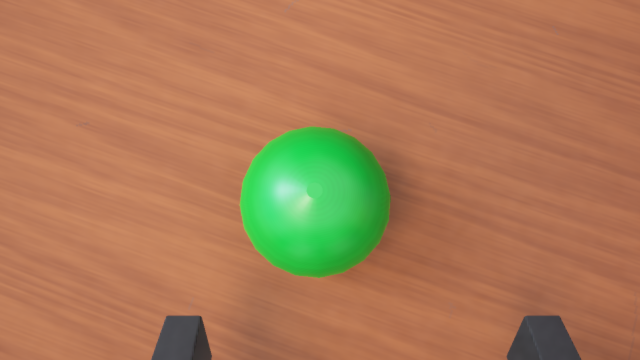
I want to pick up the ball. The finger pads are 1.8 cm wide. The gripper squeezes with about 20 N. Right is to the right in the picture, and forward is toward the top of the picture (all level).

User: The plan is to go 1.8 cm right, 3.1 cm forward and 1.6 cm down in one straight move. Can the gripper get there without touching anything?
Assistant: No.
